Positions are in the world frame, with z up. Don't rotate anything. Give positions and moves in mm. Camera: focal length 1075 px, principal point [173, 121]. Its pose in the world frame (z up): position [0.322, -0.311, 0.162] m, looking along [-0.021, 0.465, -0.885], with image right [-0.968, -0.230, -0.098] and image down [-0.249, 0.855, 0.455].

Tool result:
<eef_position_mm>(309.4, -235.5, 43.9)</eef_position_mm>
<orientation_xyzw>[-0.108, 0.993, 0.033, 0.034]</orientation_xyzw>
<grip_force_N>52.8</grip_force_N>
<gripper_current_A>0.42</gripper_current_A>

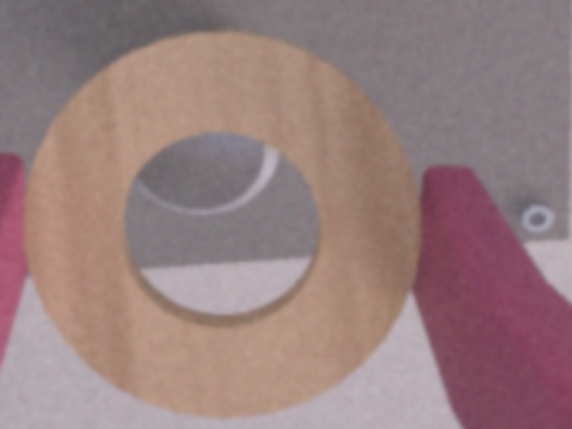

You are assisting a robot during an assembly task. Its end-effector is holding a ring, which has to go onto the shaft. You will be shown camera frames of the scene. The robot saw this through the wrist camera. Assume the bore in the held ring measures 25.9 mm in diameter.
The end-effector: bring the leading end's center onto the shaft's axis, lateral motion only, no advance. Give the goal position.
(314.4, -236.8, 43.9)
